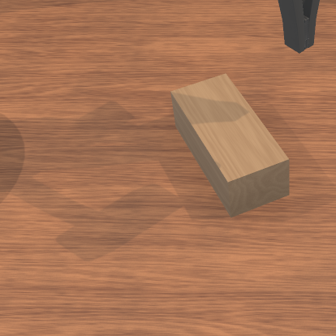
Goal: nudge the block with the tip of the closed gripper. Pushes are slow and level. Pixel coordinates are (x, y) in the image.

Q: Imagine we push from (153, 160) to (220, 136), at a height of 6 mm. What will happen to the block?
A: It slides, and turns clockwise by about 30° (seen from above).
